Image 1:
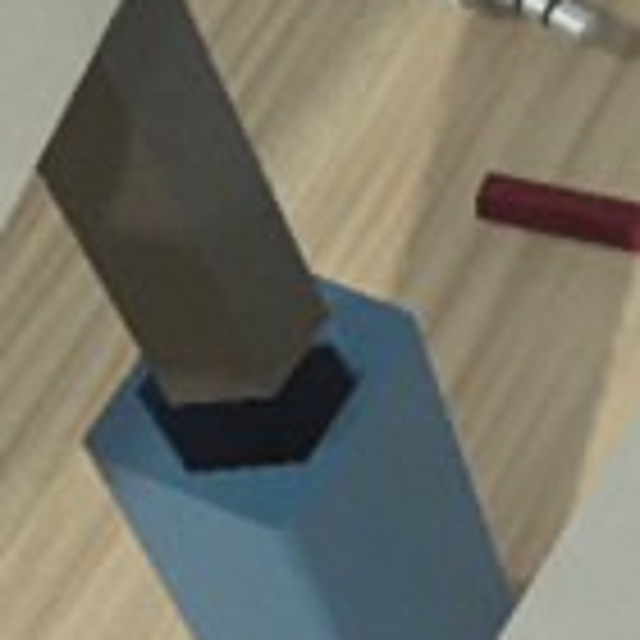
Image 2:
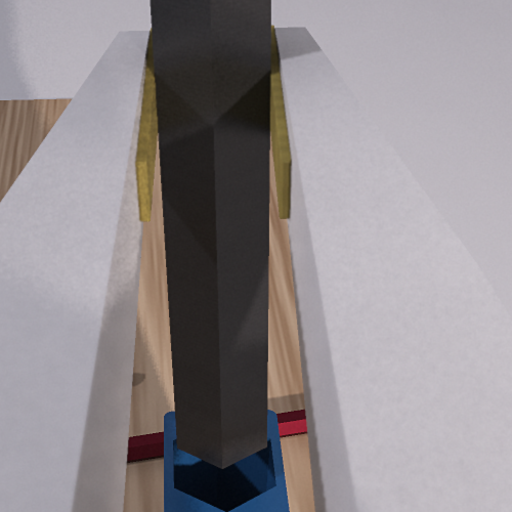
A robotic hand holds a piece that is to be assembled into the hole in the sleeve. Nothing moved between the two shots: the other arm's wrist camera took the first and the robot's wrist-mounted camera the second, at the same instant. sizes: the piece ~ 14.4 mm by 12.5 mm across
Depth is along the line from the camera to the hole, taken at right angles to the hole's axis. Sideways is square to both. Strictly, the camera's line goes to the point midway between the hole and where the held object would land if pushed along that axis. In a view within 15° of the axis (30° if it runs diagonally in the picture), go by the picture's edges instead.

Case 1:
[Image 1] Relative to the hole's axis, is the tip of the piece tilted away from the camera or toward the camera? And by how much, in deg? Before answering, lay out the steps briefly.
If it were straight, the piece would be seen about 34° from end-on
It's seen about 36° from end-on
Its back end leans 36 - 34 = 2° away from the camera, so its tip points toward the camera
=> Toward, 2 degrees
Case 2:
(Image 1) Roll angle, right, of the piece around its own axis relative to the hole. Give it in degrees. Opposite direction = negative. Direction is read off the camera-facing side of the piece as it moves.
-2
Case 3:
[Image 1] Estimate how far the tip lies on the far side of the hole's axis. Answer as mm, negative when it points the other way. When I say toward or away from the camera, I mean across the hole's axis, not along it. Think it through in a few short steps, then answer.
Image 1: tip at (229, 325), hole at (251, 381)
Image 2: tip at (221, 427), hole at (223, 462)
Let g be the gap along the axis, d the offset away from image 1's camera, and s the offset to the right in image 1
s ≈ 0.2 mm
In image 1 it looks 4.3 mm out along the axis: 0.54 g + 0.84 d = 4.3
In image 2 it looks -0.5 mm across the axis (right is positive): -0.84 d + 0.54 s = -0.5
Solving: g = 6.8 mm, d = 0.7 mm
=> +0.7
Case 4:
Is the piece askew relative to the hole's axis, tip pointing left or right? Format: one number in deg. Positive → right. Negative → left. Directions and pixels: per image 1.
+2
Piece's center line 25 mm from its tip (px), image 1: (124, 120)
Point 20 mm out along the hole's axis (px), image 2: (228, 362)
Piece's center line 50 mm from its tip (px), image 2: (214, 127)
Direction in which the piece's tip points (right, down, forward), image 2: [0.03, 0.85, 0.52]
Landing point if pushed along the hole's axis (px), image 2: (220, 459)
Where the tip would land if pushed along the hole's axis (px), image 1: (251, 372)
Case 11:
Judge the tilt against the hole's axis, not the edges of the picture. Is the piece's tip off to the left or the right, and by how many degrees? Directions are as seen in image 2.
The right, 3°
